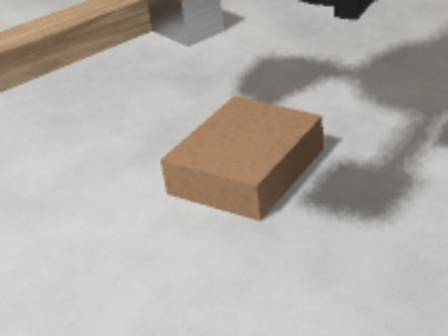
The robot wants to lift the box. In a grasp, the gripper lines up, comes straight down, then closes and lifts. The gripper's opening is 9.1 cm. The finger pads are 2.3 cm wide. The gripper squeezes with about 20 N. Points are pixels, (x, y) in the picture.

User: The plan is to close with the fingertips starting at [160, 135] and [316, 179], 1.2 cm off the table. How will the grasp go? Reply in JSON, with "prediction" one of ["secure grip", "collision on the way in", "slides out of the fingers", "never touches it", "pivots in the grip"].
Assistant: {"prediction": "secure grip"}
